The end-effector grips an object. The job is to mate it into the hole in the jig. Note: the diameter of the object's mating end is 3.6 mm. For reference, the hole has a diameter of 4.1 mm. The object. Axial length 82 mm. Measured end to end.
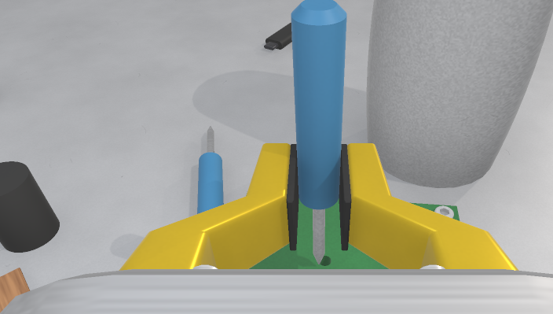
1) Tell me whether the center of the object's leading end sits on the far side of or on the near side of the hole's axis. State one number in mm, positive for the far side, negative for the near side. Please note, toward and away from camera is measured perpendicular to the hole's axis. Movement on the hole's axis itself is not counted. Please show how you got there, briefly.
Leading end at x=318, y=263, hole at x=324, y=260
Gap along the axis ≈ 1.4 mm
Pushed straight in, it lands at x=318, y=266
Its miss has a component of 5.9 px to the near side
Scale that way ≈ 2.5 px/mm
Offset = 5.9 / 2.5 = 2.4 mm
So: -2.4
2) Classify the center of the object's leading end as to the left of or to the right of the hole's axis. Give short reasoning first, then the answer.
Leading end at x=318, y=263, hole at x=324, y=260
Gap along the axis ≈ 1.4 mm
Pushed straight in, it lands at x=318, y=266
Its miss has a component of 6.0 px left
Scale that way ≈ 3.08 px/mm
Offset = 6.0 / 3.08 = 1.9 mm
So: Left
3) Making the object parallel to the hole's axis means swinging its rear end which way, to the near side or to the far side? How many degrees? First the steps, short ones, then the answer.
Leading end at x=318, y=263
50 mm back along its center line: x=318, y=136
If it were straight, that would be at x=318, y=136
The difference has a component of 0.4 px to the far side
At about 2.43 px/mm, that's 0.4 / 2.43 = 0.2 mm
Its rear end leans asin(0.2 / 50) = 0° that way
So: 0°
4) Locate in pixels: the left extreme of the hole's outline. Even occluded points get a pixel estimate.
x=318, y=260
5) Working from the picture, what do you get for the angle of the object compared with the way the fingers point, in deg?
90
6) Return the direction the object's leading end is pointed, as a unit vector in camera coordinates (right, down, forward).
[0.00, 0.75, 0.66]
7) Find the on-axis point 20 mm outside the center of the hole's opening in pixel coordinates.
x=325, y=218
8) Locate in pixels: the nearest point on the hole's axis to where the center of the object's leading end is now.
x=325, y=258
